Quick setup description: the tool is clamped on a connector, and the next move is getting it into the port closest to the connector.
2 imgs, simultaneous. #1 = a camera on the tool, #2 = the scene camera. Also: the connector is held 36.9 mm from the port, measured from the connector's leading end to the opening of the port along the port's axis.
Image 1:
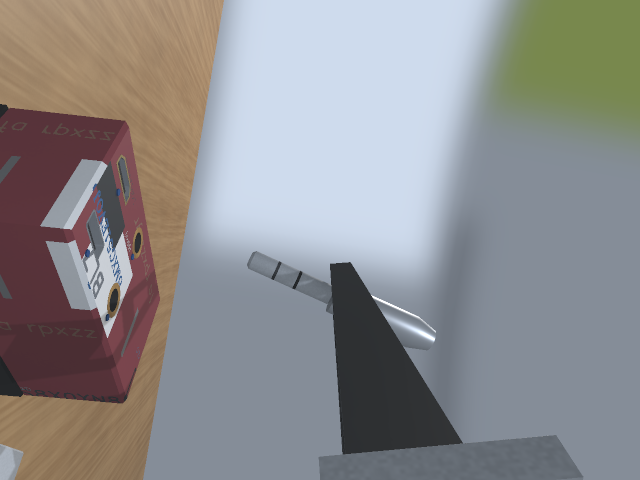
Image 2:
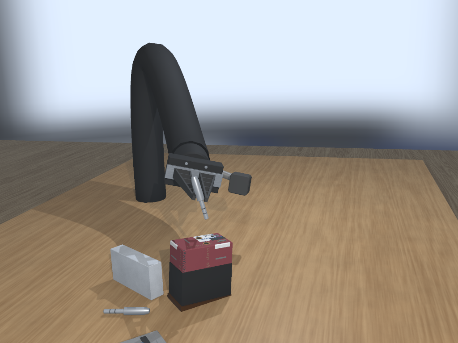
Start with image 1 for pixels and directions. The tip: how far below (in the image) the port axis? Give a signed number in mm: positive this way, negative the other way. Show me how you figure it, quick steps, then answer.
Tip at (249, 258), port at (137, 242)
Gap along the axis ≈ 36.9 mm
Pushed straight in, it lands at (135, 246)
Its miss has a component of 4.3 px toward the bottom of the picture
Scale that way ≈ 3.08 px/mm
Offset = 4.3 / 3.08 = 1.4 mm
Answer: 1.4

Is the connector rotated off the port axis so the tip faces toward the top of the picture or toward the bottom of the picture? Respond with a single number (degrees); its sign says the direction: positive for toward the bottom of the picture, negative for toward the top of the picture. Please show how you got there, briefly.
Tip at (249, 258)
50 mm back along its center line: (387, 320)
If it were straight, that would be at (401, 274)
The difference has a component of 48.2 px toward the bottom of the picture
At about 3.03 px/mm, that's 48.2 / 3.03 = 15.9 mm
Its tail end leans asin(15.9 / 50) = 19° that way, so its tip points toward the top of the picture
Answer: -19

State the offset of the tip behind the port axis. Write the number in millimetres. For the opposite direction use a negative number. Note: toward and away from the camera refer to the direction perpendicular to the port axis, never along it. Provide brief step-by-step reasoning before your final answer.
Image 1: tip at (249, 258), port at (137, 242)
Image 2: tip at (206, 219), port at (206, 243)
Let g be the gap along the axis, d the offset away from image 1's camera, and s the offset downward in image 1
s ≈ 1.4 mm
In image 1 it looks 34.7 mm out along the axis: 0.96 g + 0.29 d = 34.7
In image 2 it looks 35.3 mm out along the axis: 0.93 g - 0.34 d + 0.12 s = 35.3
Solving: g = 36.9 mm, d = -2.4 mm
Answer: -2.4

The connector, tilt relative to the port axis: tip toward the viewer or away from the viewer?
toward
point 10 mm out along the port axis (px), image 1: (168, 246)
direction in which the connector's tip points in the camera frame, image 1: [-0.91, -0.42, -0.07]
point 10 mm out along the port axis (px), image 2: (206, 236)
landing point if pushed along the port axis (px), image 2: (206, 242)

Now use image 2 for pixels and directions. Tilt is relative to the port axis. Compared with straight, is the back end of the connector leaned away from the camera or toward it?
Away from the camera
